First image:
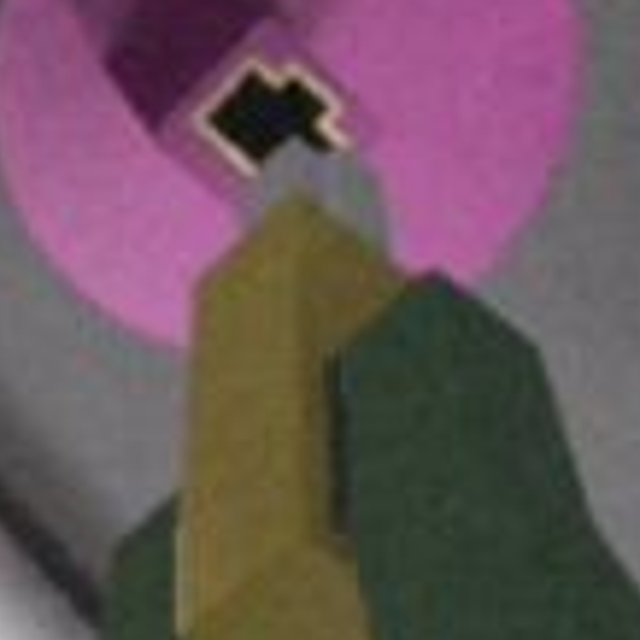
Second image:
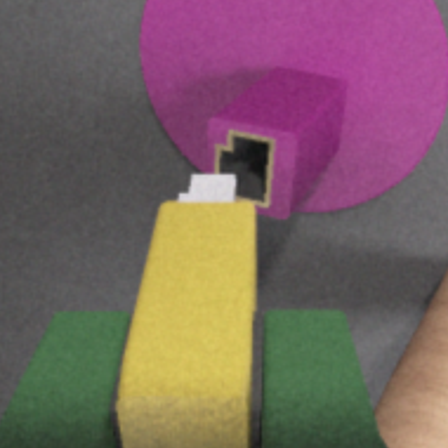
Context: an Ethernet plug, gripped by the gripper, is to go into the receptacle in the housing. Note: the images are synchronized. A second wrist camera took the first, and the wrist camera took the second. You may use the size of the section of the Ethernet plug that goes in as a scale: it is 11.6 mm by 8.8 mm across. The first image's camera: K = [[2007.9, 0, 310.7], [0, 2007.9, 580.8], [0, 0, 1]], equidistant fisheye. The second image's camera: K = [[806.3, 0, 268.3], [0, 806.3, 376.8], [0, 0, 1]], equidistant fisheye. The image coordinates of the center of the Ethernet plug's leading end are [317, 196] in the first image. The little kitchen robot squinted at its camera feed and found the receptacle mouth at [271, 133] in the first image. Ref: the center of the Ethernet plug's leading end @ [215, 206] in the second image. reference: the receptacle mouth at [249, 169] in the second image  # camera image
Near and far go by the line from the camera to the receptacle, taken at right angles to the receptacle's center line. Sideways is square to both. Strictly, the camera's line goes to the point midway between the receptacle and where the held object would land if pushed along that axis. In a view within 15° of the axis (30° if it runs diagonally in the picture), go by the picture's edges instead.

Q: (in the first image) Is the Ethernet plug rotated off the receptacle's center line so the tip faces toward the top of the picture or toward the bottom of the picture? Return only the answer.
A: up
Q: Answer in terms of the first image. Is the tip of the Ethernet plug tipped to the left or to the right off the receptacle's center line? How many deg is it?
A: right, 13 degrees
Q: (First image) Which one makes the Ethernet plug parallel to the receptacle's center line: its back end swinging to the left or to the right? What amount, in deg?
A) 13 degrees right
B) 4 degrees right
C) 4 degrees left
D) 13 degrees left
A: A
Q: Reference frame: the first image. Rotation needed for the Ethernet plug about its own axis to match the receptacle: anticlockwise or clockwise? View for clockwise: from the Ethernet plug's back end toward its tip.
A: clockwise
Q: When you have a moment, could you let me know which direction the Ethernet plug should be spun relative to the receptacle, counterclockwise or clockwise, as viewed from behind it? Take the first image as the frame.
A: Clockwise
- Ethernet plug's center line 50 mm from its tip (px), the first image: [328, 586]
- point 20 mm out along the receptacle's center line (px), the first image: [324, 191]
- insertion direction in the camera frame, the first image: [-0.25, -0.45, 0.86]
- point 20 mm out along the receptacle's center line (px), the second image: [202, 218]
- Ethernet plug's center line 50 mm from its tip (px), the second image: [190, 418]
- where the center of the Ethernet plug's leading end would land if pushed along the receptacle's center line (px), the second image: [254, 165]
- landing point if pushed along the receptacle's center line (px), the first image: [272, 146]
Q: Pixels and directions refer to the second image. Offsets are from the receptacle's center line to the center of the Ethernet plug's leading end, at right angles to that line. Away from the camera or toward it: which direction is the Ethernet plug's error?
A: Toward the camera.
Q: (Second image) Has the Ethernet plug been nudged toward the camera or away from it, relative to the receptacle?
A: Toward it
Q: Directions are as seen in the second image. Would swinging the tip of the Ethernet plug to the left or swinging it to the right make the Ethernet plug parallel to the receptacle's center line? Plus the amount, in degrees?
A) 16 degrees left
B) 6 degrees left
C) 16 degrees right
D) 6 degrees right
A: C
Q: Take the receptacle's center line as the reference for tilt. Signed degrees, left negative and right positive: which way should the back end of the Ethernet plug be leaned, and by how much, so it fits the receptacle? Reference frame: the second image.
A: -16°
